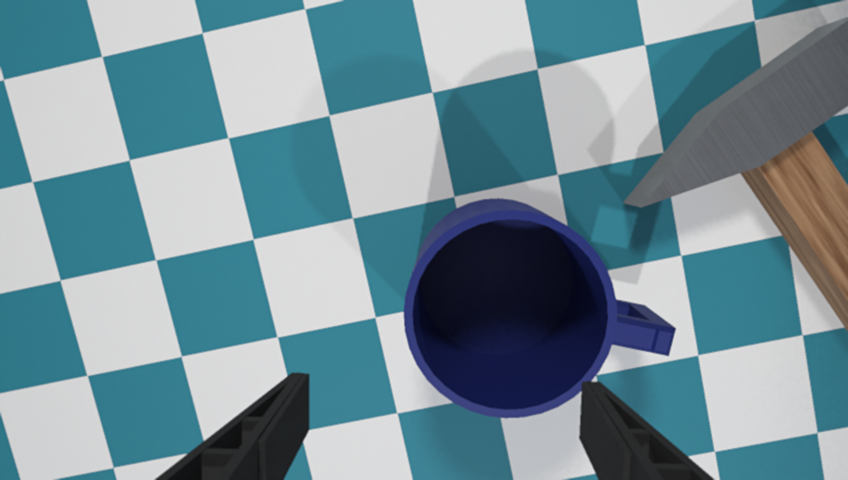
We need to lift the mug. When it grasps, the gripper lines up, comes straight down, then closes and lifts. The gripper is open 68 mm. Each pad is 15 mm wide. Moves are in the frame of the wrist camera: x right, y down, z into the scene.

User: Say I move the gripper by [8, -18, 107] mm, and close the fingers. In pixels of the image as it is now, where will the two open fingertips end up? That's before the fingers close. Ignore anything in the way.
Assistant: [373, 295] and [537, 299]

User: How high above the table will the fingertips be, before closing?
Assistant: 56 mm

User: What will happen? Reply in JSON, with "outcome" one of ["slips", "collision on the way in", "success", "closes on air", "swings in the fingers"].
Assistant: {"outcome": "success"}

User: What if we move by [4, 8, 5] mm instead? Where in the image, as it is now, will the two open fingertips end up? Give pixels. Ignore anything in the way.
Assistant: [329, 427] and [591, 435]

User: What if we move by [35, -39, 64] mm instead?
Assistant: [441, 246] and [636, 250]

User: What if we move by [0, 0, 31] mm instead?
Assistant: [328, 375] and [554, 382]

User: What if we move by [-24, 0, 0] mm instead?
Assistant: [215, 401] and [483, 409]
